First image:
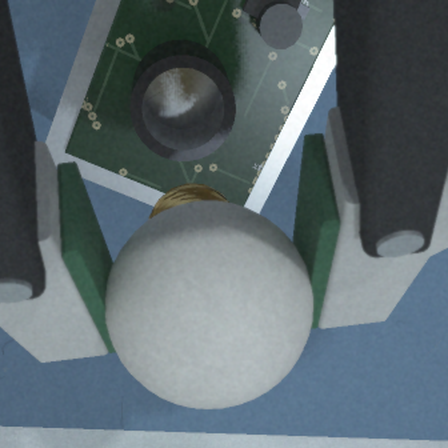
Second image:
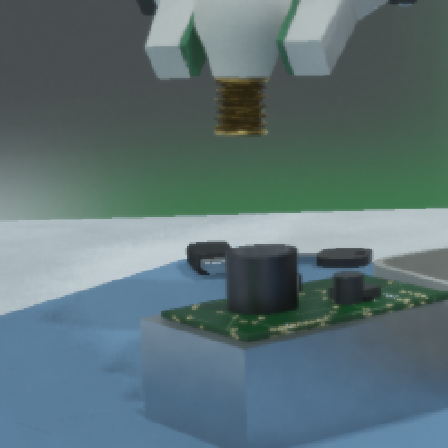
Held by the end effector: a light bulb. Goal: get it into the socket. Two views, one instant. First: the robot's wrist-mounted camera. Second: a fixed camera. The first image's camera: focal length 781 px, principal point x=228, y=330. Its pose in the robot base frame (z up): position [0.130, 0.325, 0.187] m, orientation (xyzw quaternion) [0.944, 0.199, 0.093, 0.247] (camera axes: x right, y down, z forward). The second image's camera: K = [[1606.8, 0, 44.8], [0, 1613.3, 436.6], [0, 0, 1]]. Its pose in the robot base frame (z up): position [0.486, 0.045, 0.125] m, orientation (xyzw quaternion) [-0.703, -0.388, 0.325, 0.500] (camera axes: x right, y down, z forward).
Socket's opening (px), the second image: x=261, y=250
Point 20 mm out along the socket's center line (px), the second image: x=258, y=173
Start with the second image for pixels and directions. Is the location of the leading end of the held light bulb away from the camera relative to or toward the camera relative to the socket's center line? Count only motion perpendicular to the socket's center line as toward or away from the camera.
Toward
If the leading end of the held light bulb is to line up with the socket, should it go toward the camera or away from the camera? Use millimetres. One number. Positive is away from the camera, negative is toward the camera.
8.5
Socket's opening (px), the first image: x=183, y=110
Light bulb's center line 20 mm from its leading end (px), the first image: x=203, y=275
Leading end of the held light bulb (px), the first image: x=192, y=226
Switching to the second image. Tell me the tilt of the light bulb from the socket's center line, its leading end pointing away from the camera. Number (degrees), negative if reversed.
-3
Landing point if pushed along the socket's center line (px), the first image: x=186, y=161
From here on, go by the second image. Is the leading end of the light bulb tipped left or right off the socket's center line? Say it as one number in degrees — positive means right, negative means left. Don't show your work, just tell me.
-3
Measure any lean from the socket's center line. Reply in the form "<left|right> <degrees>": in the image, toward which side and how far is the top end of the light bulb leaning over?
right 3
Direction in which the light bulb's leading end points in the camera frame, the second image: [0.00, 0.97, 0.25]
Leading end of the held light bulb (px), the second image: x=240, y=134
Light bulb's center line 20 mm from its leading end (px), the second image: x=242, y=51
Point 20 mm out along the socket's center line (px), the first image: x=186, y=142
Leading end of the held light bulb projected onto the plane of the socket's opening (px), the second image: x=244, y=257
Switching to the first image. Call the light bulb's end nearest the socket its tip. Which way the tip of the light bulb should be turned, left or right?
It should be turned to the right.
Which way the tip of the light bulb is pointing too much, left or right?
It points too much to the left.
